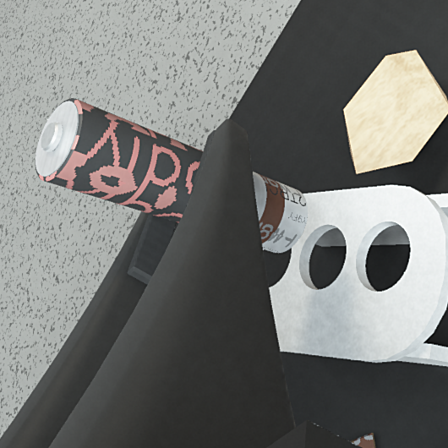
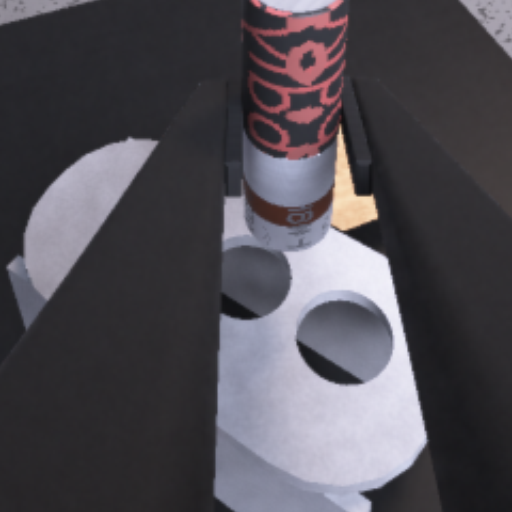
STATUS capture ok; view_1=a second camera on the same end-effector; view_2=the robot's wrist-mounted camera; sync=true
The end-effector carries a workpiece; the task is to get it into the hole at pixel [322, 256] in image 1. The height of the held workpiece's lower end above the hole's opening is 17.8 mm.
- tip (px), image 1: (285, 221)
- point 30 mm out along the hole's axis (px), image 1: (218, 225)
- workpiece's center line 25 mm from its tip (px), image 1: (187, 185)
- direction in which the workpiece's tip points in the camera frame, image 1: [0.61, 0.27, 0.75]
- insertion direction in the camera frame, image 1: [0.62, 0.25, 0.74]
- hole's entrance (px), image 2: (246, 275)
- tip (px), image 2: (287, 213)
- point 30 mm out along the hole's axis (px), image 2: (241, 165)
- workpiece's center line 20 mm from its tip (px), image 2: (290, 131)
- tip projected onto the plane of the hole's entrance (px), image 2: (287, 276)
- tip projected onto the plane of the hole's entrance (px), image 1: (343, 240)
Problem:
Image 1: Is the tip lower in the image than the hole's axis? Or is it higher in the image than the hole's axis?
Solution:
higher
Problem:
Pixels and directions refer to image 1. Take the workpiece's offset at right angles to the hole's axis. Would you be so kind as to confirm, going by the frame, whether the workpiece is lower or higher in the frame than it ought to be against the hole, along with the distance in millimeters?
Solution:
Higher, 5.2 mm
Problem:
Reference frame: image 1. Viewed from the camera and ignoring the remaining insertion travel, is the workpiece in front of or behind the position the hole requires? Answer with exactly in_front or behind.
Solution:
in_front
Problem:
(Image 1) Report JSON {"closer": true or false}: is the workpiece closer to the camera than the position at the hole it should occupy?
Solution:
{"closer": true}
